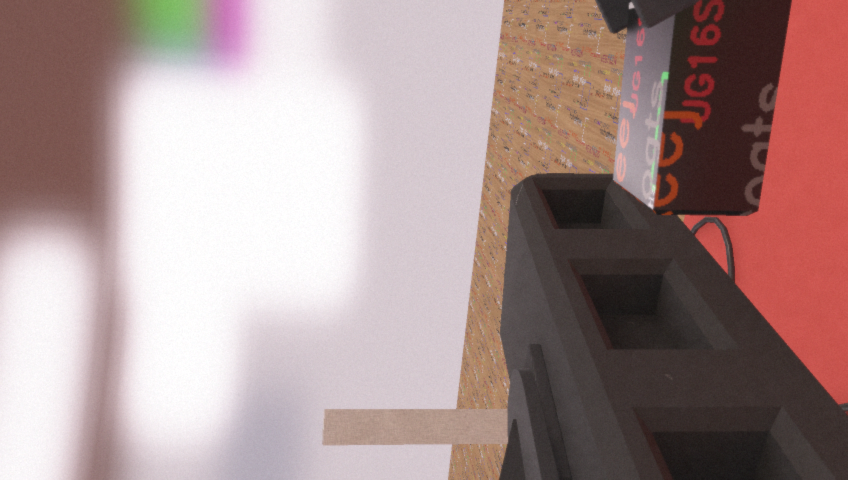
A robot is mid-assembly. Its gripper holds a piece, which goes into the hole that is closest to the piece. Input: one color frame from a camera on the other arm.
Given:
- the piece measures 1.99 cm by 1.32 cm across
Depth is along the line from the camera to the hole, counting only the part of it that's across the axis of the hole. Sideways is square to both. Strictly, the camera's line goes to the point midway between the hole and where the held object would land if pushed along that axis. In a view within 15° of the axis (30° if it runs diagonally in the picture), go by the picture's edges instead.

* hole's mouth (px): (643, 298)
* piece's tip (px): (677, 199)
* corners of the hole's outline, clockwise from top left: (581, 264), (665, 264), (719, 340), (617, 340)
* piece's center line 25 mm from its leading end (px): (699, 13)
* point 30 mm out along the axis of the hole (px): (683, 105)
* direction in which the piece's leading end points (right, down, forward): [-0.01, 0.96, 0.28]
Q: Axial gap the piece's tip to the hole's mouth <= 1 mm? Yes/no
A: no
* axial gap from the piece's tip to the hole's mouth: 16.0 mm
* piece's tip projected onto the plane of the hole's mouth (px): (656, 294)
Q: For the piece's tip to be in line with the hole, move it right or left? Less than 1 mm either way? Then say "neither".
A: left
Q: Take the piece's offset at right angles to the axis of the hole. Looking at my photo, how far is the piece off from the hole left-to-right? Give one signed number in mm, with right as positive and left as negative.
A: +1.7 mm
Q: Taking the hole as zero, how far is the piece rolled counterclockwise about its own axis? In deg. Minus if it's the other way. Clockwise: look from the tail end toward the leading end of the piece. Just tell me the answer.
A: -2.8
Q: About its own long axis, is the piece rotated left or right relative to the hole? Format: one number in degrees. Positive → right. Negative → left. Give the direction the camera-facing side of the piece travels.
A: -2.8
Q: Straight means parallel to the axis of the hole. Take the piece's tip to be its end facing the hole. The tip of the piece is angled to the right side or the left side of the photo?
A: It is angled to the right side.
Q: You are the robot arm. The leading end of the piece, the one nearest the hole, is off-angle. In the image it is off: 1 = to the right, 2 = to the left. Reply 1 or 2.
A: 1
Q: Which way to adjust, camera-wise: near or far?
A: Near.
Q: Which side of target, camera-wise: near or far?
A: Far.
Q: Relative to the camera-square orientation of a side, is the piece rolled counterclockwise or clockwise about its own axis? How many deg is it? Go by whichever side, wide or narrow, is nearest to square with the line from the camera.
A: counterclockwise, 20.6°
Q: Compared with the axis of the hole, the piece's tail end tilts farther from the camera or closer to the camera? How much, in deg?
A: farther, 10.6°
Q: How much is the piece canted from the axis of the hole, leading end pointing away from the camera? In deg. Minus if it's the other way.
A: -10.6
